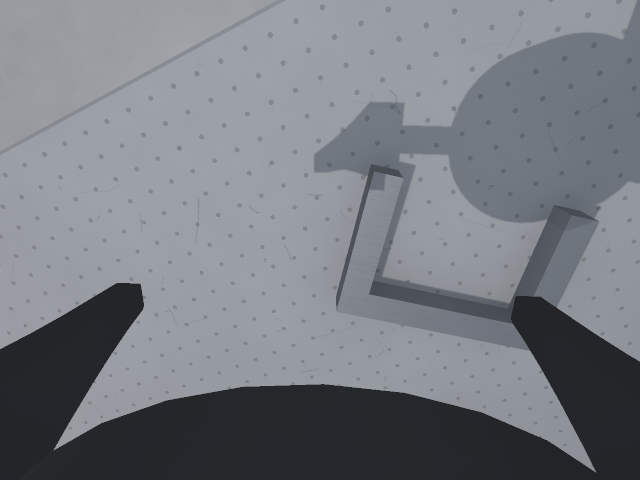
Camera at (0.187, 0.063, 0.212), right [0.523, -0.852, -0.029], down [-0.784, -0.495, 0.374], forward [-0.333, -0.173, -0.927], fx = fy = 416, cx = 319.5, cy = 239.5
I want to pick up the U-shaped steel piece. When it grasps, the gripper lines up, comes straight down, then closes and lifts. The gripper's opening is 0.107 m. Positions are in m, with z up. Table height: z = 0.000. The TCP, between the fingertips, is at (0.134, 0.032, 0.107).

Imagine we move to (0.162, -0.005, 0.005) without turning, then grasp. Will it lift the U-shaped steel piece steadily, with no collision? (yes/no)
no
